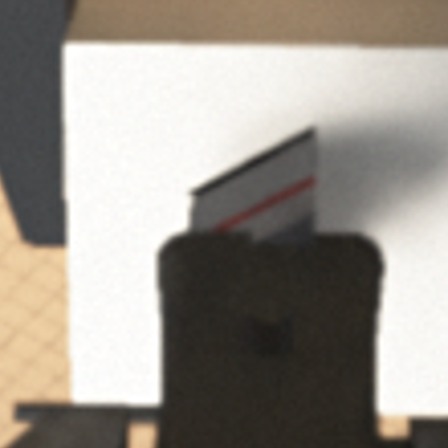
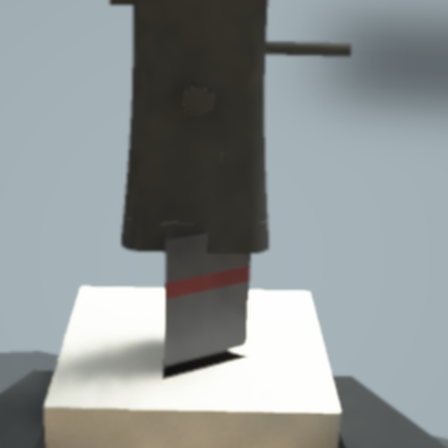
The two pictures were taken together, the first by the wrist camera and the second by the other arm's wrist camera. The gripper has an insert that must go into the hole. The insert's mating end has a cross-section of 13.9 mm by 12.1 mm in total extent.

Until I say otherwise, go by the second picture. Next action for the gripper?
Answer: It's lined up and straight, so push it straight in.
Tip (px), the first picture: (270, 199)
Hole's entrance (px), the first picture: (270, 193)
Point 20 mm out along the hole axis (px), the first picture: (269, 276)
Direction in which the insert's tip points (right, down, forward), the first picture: [0.00, -0.35, 0.94]
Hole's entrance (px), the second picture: (193, 355)
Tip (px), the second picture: (193, 345)
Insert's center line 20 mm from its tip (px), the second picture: (195, 219)
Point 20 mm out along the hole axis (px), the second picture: (195, 231)
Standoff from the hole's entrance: 2 mm
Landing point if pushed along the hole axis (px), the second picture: (192, 355)
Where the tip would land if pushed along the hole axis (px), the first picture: (270, 192)
